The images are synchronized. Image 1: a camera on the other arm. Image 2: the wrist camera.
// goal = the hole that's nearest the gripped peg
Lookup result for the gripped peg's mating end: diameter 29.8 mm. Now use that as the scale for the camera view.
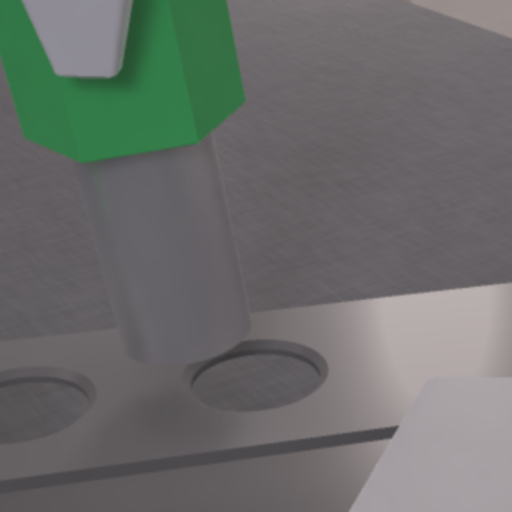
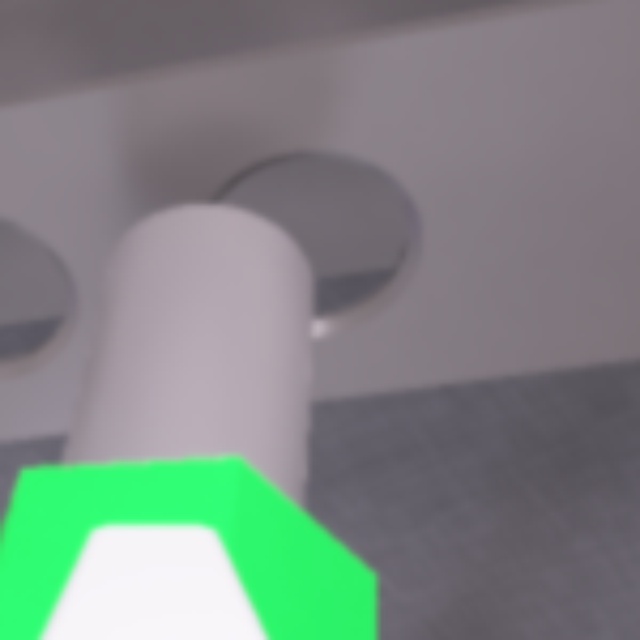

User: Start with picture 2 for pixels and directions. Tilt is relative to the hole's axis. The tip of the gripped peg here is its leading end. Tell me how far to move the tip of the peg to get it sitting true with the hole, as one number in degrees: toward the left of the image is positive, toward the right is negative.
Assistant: 5.0°
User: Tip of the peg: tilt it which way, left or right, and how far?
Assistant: 5.0° to the left
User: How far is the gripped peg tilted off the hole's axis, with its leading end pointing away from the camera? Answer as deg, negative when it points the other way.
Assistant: -1.3
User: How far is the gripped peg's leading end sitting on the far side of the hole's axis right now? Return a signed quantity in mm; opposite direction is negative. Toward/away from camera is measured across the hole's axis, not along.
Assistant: -2.0
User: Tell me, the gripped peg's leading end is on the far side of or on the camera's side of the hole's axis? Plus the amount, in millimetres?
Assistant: 2.0 mm to the camera's side
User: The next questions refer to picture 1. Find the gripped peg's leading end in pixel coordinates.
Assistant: (187, 332)
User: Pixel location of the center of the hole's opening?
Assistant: (255, 373)
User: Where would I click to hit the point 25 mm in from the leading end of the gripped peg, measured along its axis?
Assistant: (164, 234)
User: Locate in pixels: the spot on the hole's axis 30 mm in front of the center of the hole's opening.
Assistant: (243, 257)
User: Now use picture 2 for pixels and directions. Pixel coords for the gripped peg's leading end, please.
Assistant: (209, 289)
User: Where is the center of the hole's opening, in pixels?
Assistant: (307, 249)
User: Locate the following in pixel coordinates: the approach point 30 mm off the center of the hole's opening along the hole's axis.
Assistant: (320, 384)
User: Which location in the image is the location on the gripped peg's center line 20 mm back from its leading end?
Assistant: (196, 386)
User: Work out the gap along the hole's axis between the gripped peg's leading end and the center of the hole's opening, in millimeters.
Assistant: 11.0
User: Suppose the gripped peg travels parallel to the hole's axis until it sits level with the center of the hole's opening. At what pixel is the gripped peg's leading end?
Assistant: (209, 244)
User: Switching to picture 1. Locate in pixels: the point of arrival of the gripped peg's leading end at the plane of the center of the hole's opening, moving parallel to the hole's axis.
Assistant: (192, 373)
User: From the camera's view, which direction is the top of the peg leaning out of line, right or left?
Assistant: Left
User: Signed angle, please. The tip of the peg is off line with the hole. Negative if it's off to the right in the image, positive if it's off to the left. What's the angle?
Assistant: -5.1°
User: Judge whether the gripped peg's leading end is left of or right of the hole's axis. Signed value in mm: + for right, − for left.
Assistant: -14.3
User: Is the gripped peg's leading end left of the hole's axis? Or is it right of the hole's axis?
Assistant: left
